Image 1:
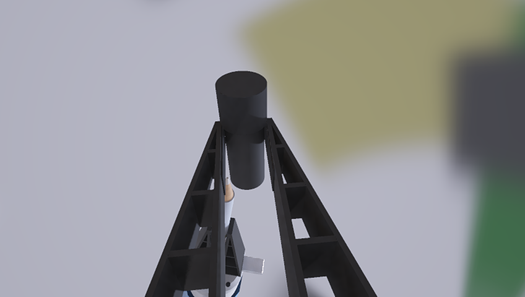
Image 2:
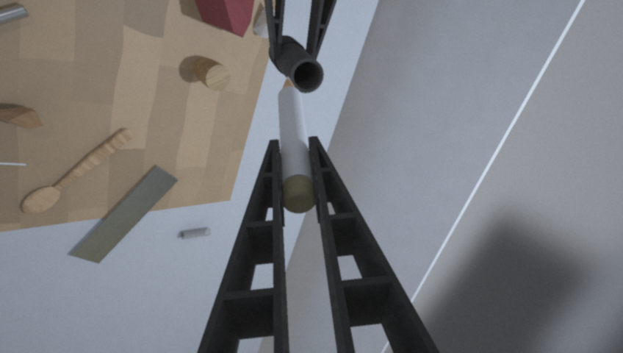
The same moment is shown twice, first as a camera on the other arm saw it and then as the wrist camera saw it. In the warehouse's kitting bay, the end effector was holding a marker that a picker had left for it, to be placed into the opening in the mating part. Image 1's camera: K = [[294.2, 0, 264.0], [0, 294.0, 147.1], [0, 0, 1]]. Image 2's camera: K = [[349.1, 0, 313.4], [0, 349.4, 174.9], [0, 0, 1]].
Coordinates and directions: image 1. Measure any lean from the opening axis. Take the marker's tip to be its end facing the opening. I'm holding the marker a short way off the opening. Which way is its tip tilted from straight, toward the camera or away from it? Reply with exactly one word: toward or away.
toward
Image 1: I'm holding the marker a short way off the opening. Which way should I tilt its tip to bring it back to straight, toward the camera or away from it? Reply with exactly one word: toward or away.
away
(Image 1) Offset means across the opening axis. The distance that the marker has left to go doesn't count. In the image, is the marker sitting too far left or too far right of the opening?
Left
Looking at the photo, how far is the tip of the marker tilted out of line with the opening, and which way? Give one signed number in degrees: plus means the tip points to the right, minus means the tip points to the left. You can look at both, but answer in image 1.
8°
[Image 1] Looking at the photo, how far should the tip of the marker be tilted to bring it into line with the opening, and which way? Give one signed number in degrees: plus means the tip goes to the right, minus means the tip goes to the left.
-8°
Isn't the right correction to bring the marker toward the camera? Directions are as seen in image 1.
Yes
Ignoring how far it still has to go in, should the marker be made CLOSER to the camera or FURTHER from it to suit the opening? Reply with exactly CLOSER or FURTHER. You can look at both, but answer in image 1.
CLOSER
